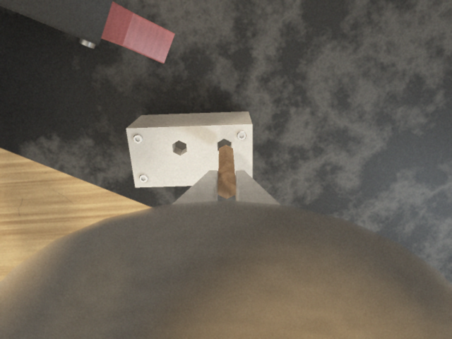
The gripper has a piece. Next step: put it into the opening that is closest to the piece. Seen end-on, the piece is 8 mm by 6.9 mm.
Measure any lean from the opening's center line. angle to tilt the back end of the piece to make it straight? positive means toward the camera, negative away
+5.0°
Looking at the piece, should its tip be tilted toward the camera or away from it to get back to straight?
away
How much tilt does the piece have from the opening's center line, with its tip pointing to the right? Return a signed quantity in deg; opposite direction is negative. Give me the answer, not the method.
-1.0
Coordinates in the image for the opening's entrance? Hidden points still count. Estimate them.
[224, 146]
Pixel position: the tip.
[225, 152]
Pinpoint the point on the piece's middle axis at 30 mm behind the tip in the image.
[226, 182]
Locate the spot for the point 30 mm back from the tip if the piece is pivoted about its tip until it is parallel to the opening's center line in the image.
[225, 176]
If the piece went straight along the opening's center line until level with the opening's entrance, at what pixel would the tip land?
[226, 147]
